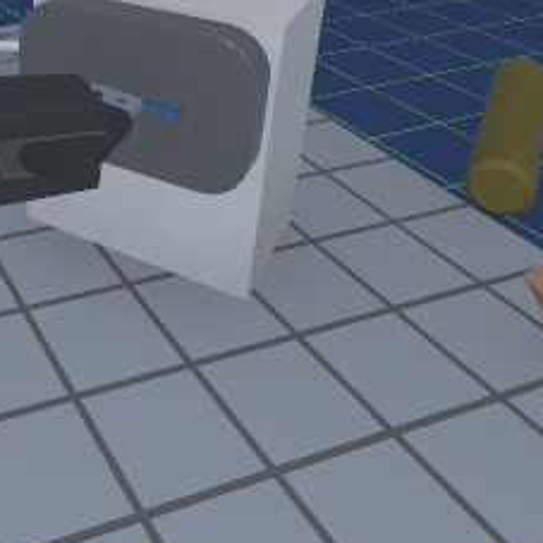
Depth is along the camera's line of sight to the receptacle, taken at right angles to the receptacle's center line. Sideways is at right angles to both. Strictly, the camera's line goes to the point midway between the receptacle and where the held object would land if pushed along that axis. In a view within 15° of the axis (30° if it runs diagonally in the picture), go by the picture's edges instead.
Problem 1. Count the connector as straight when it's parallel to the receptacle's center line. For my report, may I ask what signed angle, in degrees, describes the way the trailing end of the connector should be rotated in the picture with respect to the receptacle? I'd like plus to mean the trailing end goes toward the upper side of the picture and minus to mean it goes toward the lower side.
+2.3°
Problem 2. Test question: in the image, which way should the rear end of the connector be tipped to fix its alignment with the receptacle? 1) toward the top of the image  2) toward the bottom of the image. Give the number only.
1
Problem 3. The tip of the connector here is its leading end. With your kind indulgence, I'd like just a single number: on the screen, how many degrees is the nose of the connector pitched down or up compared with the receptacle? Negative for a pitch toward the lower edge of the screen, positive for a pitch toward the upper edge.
+2.3°
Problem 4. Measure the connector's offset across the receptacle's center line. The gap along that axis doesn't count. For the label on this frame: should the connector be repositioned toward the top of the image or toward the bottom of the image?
Bottom
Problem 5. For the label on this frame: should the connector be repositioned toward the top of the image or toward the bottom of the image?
Bottom
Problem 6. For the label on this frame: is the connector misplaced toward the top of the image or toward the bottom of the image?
Top
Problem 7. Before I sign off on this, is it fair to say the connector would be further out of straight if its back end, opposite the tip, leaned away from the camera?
Yes
